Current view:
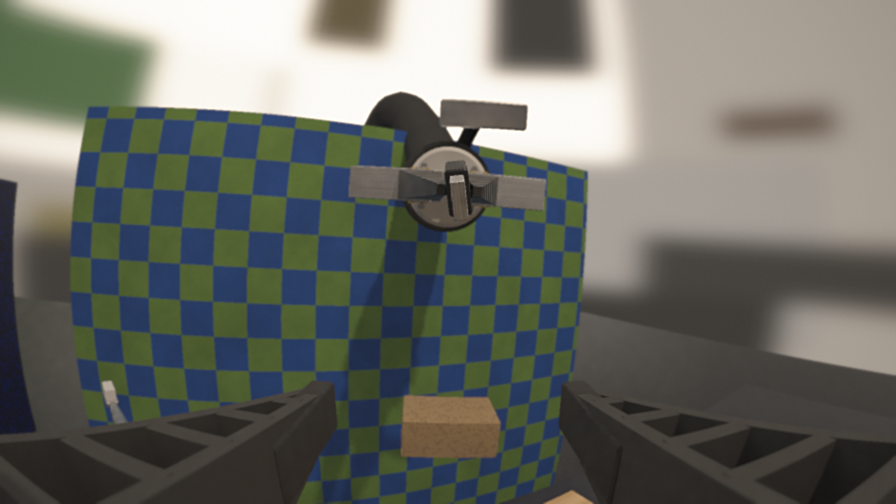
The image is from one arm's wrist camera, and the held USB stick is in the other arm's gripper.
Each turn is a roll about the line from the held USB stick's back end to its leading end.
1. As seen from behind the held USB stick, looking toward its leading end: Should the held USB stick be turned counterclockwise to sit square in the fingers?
Yes
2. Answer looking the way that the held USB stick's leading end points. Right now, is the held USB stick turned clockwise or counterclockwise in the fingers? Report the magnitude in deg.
Clockwise, 11.0°
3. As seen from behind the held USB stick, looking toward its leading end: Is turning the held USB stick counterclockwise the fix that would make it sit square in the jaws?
Yes
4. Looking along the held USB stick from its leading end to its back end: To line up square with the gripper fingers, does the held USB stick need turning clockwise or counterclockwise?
Clockwise
